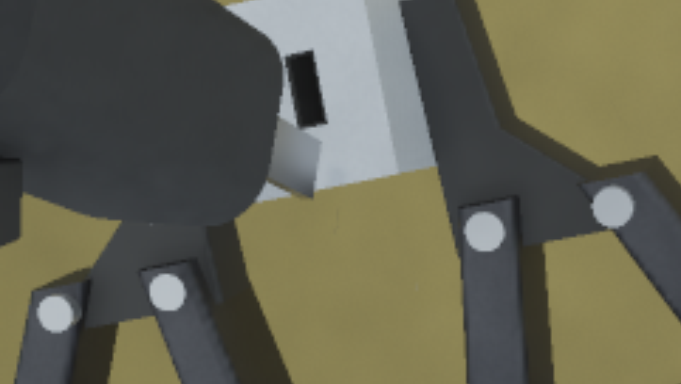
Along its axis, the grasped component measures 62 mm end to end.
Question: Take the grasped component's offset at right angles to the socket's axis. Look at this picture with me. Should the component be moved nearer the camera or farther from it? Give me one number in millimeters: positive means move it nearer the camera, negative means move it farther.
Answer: -1 mm
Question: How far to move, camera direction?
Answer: 1 mm away from the camera.
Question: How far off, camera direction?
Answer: 1 mm too close to the camera.
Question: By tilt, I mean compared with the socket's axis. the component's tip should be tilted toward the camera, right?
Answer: no
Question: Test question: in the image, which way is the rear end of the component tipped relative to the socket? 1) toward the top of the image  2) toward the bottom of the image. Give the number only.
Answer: 1
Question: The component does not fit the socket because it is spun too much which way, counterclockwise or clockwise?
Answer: clockwise
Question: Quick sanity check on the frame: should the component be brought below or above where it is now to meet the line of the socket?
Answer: Above
